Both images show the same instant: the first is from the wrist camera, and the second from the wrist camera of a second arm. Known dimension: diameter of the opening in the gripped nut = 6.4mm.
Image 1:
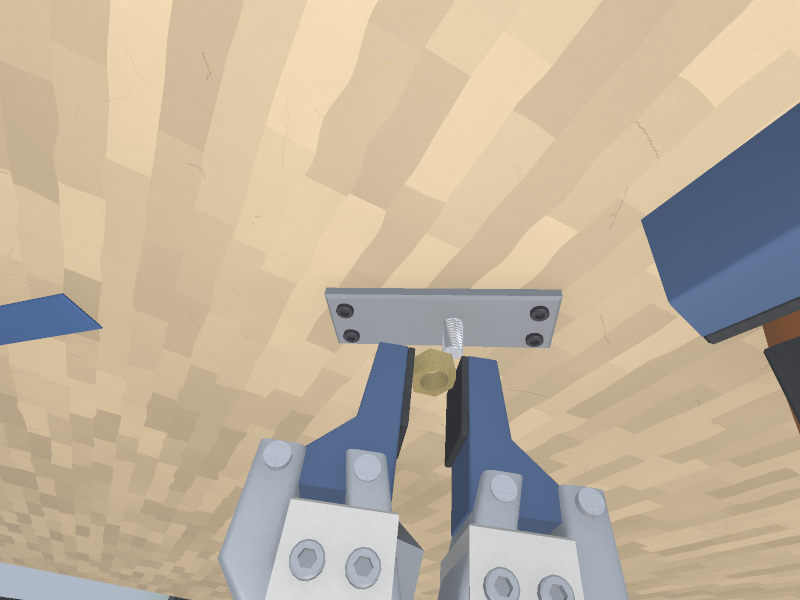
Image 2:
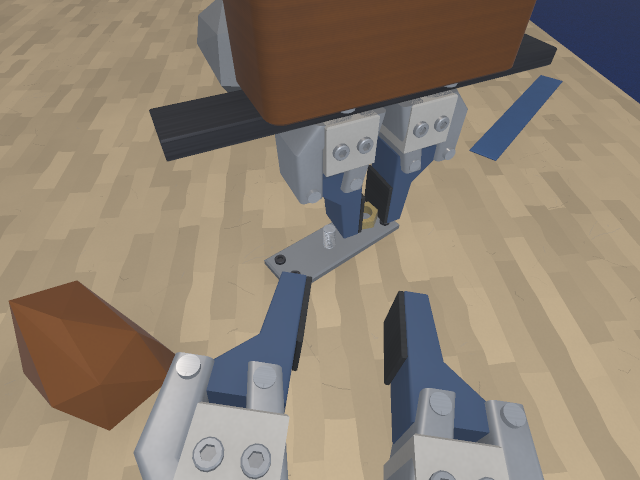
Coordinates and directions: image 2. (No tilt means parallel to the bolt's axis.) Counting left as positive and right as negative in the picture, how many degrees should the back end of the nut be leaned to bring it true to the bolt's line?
-4.5°
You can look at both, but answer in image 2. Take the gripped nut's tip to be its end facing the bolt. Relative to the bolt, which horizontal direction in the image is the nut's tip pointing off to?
Right
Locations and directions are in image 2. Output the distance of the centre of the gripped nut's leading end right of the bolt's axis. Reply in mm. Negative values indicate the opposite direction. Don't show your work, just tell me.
14.8
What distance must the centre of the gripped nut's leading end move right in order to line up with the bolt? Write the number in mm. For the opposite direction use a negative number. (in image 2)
-14.8
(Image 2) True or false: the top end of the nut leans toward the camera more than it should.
True
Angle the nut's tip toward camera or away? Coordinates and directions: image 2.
toward
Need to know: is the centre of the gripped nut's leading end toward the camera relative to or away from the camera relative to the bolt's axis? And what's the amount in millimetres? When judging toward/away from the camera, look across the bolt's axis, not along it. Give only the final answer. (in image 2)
9.0 mm toward
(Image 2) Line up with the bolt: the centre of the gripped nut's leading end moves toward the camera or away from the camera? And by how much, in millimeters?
9.0 mm away
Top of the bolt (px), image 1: x=452, y=353
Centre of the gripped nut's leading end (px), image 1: x=430, y=363
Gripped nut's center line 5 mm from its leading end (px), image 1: x=434, y=380
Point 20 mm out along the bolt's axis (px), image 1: x=451, y=417
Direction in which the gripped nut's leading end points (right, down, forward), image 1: [-0.09, -0.64, 0.76]
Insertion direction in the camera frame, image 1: [0.10, -0.72, 0.69]
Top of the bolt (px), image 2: x=329, y=228
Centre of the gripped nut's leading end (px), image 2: x=364, y=219
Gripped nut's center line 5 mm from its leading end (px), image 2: x=364, y=212
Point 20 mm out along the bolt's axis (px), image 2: x=330, y=195
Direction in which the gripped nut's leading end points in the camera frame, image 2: [0.09, 0.51, 0.85]
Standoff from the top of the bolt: 15.8 mm
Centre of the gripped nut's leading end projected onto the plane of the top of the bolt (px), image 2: x=361, y=245
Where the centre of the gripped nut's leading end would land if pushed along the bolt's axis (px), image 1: x=434, y=313
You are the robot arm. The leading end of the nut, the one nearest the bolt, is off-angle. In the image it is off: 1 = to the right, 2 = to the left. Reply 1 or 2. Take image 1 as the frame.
2
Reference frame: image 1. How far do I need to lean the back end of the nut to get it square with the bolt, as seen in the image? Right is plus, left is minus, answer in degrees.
-11.1°
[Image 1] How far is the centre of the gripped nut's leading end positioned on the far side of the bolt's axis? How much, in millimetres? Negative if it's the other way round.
-16.5
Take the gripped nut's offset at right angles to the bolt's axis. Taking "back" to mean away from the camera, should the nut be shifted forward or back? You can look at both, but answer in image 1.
back
